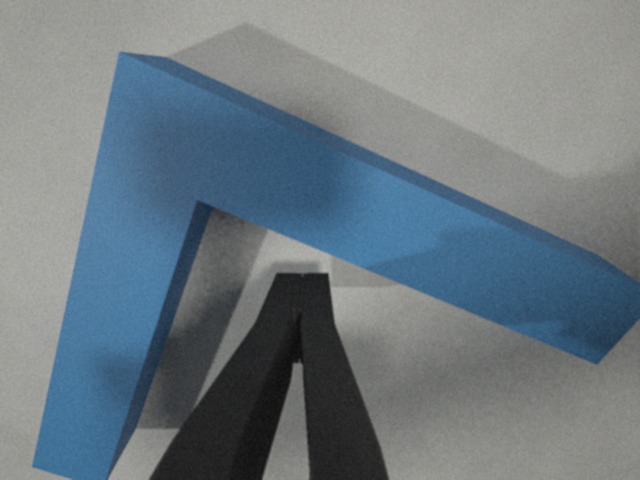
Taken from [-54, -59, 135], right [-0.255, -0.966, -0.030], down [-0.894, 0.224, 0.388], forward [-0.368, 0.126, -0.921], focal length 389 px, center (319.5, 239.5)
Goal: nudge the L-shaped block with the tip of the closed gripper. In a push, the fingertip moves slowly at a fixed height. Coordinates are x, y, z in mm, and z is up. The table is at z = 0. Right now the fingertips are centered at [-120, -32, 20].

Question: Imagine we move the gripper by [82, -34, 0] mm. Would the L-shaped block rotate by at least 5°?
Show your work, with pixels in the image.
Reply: The push goes from [303, 298] to [342, 1].
In the image, it goes mostly up.
The center of mass is at [257, 270]. Projected to the push's height, it's at [254, 277].
The push's line passes right of the center of mass.
Pushing up, right of the center of mass, turns it counterclockwise.
Answer: Yes
